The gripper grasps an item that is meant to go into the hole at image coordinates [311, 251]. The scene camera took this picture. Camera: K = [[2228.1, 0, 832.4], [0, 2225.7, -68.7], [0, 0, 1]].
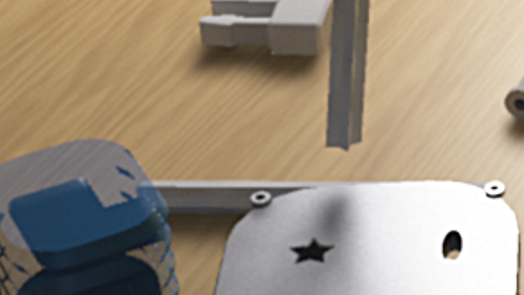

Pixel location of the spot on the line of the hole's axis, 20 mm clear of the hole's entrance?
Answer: (302, 169)

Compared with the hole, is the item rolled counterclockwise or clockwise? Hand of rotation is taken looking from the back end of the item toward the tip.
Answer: Clockwise

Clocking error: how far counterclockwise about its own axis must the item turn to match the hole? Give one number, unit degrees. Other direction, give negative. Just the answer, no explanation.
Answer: 14.1

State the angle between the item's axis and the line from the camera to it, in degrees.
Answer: 55.5

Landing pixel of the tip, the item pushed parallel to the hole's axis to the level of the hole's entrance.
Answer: (344, 167)

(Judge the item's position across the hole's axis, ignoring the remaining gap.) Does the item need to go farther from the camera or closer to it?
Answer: Closer to the camera, by 29 mm.

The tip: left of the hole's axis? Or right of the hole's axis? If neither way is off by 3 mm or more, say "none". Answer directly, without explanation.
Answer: Right

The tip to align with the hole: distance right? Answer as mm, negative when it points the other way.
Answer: -8

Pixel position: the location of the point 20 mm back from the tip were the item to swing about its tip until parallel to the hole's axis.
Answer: (333, 61)

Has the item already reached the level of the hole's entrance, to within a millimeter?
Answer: No

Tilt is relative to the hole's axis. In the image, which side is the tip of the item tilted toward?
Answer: Left

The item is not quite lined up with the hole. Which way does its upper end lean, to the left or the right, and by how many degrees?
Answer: To the right, 7.3°

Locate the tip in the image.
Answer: (341, 141)

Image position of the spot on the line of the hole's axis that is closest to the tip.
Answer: (308, 224)

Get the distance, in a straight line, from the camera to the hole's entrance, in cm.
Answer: 46.7 cm

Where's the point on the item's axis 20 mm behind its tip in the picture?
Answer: (346, 62)

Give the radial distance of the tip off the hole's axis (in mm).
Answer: 30
